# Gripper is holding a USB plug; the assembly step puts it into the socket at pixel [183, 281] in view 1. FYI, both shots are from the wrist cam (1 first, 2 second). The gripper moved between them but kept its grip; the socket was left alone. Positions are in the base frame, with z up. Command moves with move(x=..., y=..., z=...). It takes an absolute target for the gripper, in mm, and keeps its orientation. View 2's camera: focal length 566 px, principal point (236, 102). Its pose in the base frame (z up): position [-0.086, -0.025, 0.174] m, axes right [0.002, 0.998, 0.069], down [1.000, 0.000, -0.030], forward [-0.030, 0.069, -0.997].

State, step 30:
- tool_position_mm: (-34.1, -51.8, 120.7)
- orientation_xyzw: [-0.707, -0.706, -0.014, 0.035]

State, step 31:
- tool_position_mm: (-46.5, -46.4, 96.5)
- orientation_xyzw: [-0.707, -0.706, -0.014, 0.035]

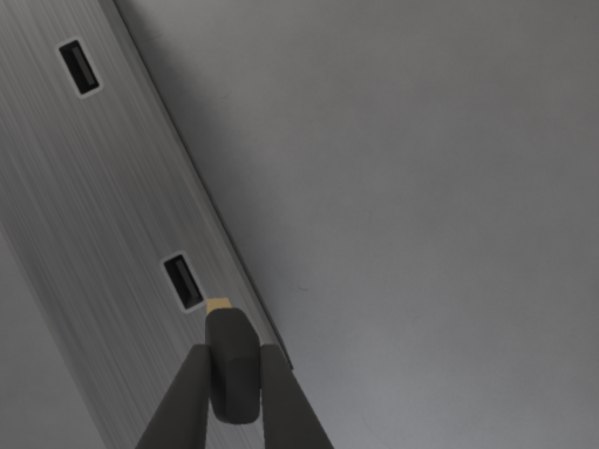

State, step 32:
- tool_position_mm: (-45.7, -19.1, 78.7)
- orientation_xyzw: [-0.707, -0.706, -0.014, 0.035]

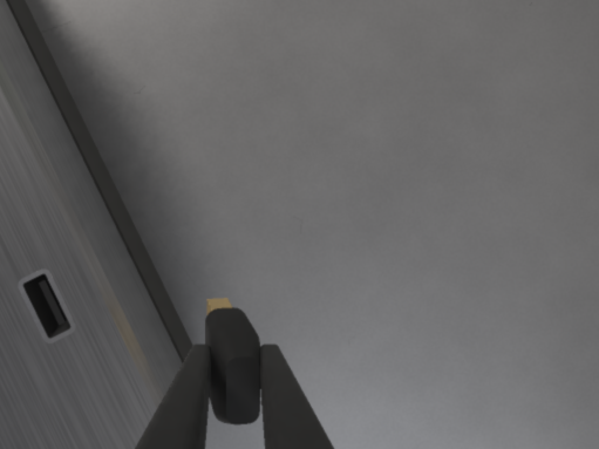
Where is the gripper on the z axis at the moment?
78.7 mm

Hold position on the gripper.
move(x=-45.7, y=-19.1, z=78.7)
